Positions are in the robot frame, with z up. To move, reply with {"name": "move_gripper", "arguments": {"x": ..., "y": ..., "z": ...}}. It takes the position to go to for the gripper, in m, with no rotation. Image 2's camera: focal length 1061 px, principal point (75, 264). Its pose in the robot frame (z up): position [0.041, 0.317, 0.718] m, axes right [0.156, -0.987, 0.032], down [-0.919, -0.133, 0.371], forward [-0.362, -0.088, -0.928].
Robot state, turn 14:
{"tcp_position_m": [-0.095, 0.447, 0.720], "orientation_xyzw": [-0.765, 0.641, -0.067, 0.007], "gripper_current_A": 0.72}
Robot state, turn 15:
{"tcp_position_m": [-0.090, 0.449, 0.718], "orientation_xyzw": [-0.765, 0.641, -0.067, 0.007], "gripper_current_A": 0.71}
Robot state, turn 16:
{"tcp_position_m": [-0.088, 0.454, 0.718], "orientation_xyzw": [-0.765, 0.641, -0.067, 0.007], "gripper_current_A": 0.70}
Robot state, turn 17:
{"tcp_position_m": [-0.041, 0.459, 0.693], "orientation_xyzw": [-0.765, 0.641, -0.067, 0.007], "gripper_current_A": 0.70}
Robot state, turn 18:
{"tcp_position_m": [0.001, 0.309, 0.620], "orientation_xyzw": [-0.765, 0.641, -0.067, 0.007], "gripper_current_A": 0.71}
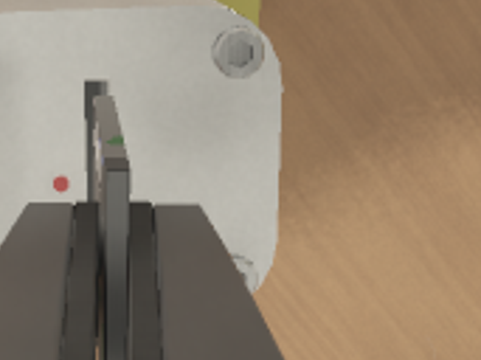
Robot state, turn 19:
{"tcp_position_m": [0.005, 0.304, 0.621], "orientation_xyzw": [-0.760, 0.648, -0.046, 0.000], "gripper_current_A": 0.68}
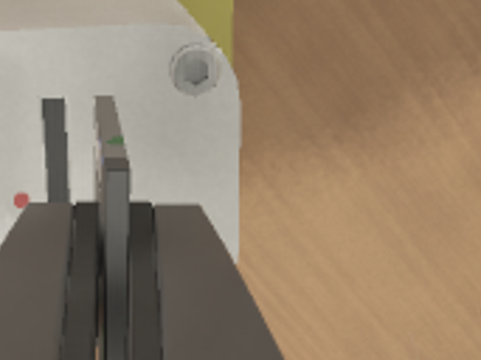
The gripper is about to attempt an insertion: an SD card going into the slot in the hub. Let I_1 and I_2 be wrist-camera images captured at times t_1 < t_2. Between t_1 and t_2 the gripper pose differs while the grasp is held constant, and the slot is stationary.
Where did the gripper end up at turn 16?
[-0.088, 0.454, 0.718]

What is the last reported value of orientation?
[-0.760, 0.648, -0.046, 0.000]
